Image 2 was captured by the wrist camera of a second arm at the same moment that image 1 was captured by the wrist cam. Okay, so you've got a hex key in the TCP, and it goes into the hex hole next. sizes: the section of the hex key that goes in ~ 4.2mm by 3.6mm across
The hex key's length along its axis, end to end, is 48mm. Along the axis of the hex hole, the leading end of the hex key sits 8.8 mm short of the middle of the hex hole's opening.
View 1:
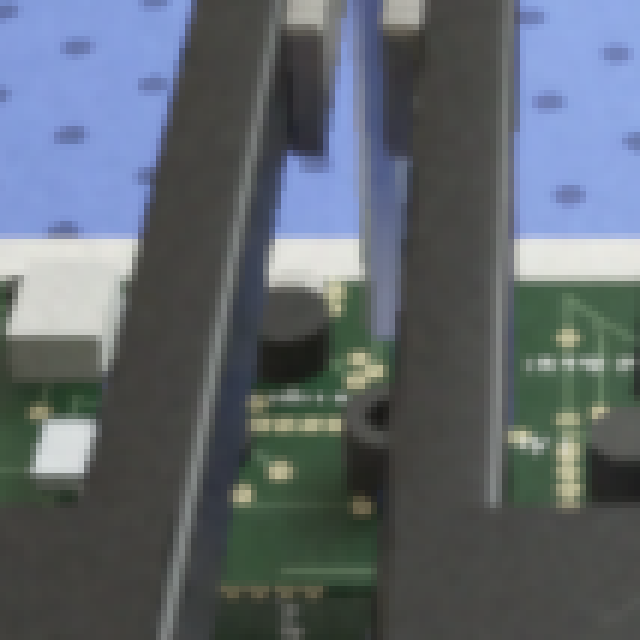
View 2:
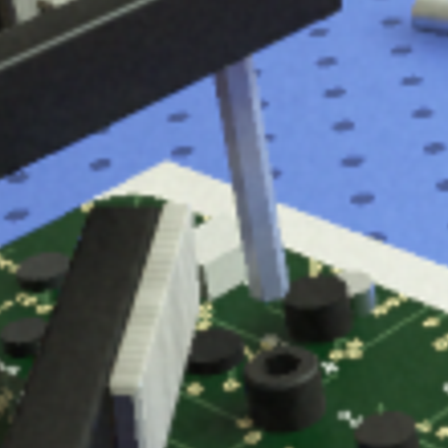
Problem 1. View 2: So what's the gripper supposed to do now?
It's lined up and straight, so guide it straight in.
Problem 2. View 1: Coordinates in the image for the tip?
(389, 326)
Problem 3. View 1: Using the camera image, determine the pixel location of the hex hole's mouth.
(391, 414)
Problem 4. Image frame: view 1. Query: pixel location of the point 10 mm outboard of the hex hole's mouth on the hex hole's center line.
(387, 316)
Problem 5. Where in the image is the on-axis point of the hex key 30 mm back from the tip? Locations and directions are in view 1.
(377, 3)
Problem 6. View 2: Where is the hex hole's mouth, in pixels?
(280, 364)
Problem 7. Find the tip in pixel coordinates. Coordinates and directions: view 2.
(270, 293)
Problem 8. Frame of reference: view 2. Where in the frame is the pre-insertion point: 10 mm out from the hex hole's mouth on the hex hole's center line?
(266, 284)
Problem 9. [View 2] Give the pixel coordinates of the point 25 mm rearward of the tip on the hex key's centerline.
(235, 77)
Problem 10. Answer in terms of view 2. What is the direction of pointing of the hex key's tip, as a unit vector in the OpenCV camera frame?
[0.08, 0.87, 0.49]
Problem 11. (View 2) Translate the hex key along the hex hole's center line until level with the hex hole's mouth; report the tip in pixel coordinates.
(282, 364)
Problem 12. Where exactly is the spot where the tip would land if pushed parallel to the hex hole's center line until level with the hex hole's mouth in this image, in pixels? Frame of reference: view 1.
(392, 412)
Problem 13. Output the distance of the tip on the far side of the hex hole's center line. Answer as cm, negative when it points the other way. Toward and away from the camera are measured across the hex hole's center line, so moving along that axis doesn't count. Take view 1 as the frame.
0.02
